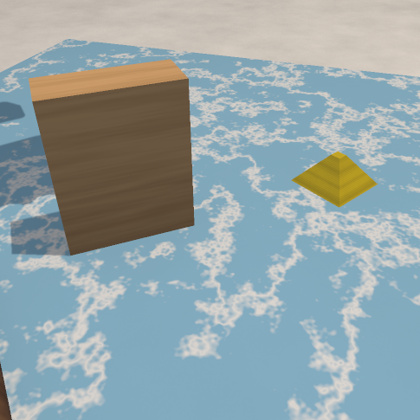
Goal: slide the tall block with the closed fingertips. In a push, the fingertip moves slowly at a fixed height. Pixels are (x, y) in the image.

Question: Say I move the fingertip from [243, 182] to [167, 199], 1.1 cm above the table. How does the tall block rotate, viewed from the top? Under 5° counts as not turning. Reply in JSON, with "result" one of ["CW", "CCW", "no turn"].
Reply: {"result": "no turn"}
